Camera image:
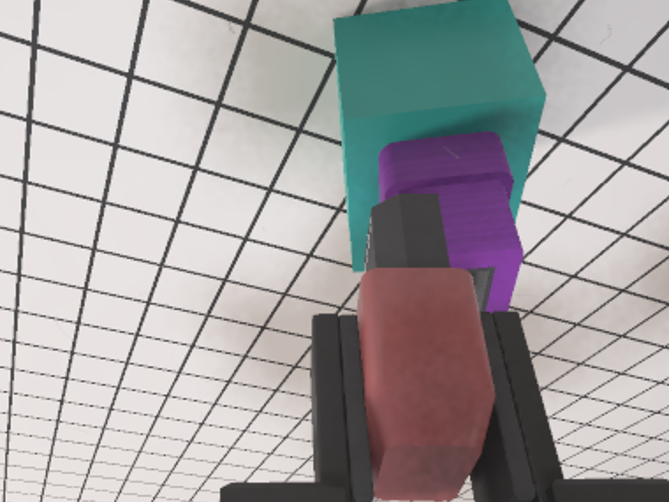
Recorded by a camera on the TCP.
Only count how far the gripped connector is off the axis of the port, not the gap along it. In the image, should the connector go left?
No

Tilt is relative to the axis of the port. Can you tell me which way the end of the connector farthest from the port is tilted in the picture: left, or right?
Left

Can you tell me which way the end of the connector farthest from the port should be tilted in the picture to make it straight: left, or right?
Right

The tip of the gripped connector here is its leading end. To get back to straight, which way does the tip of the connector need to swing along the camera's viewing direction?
Toward the camera

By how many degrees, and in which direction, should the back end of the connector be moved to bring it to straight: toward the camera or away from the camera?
2°, away from the camera

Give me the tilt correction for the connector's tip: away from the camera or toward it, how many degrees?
Toward the camera, 2°

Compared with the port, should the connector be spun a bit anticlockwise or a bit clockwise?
anticlockwise

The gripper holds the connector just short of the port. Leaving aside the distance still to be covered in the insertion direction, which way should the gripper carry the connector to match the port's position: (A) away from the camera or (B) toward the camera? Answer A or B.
A

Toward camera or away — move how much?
26.7 mm away from the camera.
